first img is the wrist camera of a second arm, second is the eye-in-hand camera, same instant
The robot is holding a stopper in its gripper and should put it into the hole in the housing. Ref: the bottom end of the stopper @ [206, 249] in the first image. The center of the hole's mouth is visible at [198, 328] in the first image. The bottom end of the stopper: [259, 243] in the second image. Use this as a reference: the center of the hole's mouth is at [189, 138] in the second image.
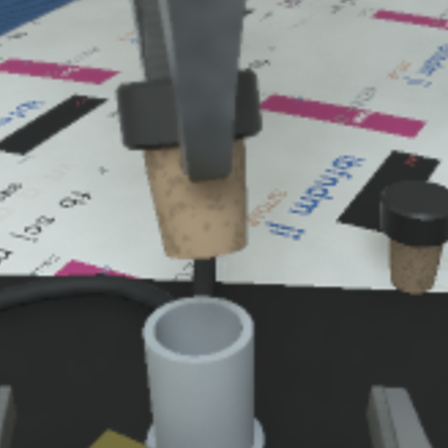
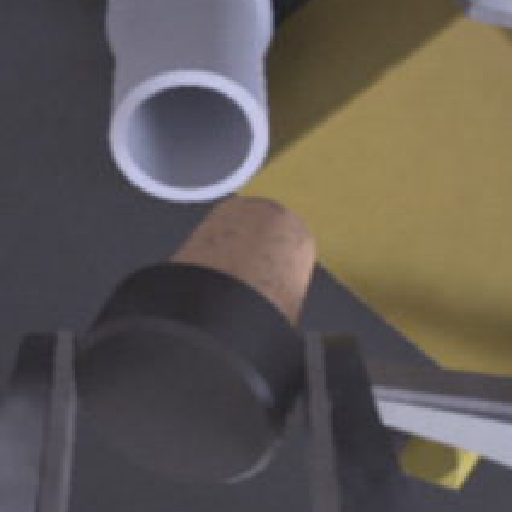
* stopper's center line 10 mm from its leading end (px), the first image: [199, 192]
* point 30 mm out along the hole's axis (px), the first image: [189, 192]
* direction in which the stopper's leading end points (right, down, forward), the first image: [0.12, 0.95, 0.30]
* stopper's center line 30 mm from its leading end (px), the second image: [171, 408]
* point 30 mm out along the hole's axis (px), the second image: [189, 283]
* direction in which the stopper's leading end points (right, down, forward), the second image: [0.35, -0.60, 0.72]
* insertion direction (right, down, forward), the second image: [0.00, -0.65, 0.76]
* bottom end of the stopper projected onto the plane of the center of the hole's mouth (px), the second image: [252, 135]
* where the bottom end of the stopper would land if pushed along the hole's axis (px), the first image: [211, 353]
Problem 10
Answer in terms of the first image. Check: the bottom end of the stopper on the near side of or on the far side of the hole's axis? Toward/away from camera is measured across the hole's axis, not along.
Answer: near side
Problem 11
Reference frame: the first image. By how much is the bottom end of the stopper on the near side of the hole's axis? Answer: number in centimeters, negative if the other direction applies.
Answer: 0.83
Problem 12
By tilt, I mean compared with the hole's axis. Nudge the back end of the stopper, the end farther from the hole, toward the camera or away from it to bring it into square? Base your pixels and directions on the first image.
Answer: Toward the camera
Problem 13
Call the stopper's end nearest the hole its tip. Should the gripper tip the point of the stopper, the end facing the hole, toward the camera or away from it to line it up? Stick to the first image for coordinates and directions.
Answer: Away from it
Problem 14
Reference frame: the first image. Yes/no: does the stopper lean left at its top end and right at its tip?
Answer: yes
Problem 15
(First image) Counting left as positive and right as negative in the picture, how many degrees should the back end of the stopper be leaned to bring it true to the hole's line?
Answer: -3°
